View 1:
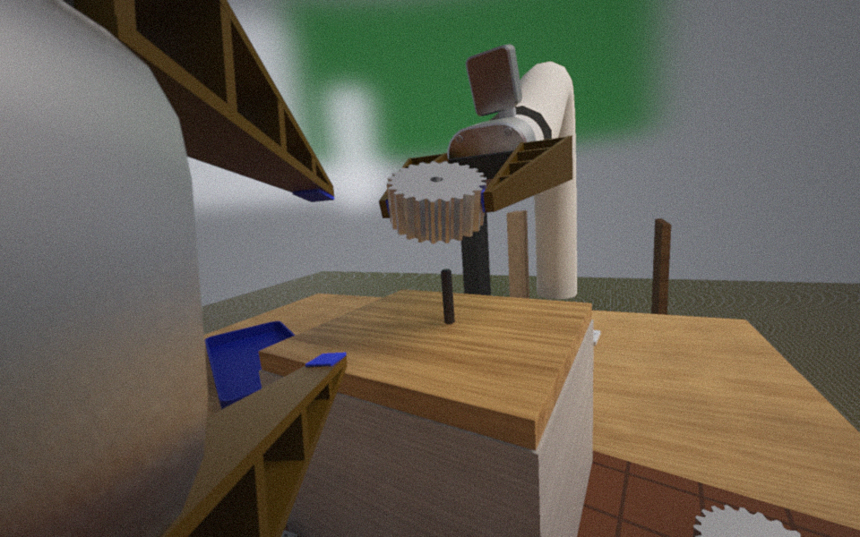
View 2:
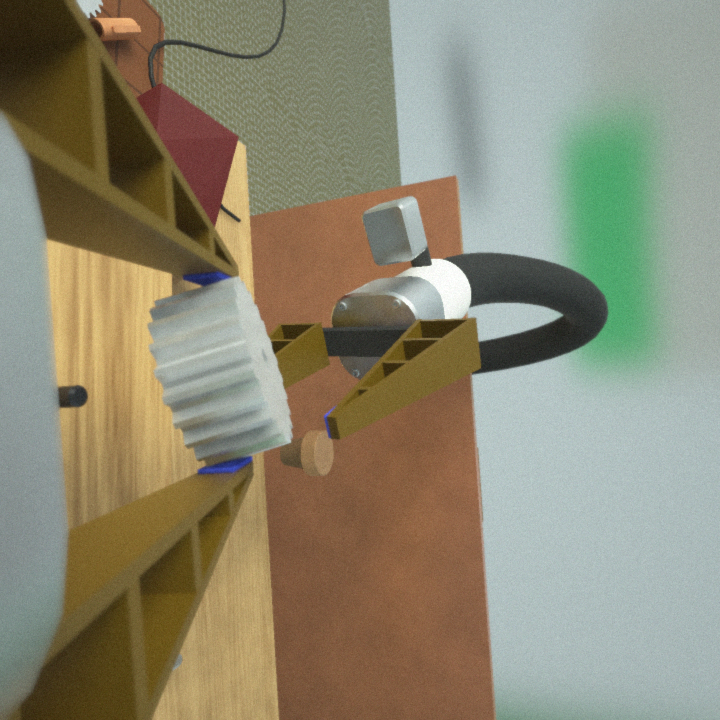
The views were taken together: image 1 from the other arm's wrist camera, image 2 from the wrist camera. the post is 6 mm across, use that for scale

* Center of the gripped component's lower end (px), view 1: (436, 218)
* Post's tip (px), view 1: (445, 269)
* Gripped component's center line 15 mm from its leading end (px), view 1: (436, 191)
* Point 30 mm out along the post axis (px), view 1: (441, 214)
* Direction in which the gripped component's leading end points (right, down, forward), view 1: [0.03, 0.80, 0.60]
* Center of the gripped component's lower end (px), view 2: (190, 382)
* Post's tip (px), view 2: (80, 396)
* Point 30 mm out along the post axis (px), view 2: (170, 390)
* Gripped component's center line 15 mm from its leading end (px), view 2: (244, 366)
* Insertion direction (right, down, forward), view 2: [-0.94, 0.07, 0.34]
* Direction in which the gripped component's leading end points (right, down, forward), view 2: [-0.95, 0.30, -0.06]
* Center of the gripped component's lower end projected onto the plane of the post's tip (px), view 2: (111, 388)
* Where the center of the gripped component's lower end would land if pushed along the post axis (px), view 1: (441, 273)
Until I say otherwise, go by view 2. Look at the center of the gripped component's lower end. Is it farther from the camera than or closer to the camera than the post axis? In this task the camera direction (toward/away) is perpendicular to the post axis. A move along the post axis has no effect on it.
Farther
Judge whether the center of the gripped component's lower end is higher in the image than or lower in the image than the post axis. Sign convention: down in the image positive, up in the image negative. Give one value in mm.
-1.7
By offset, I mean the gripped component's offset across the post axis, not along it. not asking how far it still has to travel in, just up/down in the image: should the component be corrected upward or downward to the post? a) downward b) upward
a
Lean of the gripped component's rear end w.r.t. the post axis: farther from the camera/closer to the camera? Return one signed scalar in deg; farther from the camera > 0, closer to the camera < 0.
23
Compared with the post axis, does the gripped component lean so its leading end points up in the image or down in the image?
Down
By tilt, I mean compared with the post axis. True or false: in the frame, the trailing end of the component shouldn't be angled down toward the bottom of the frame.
False
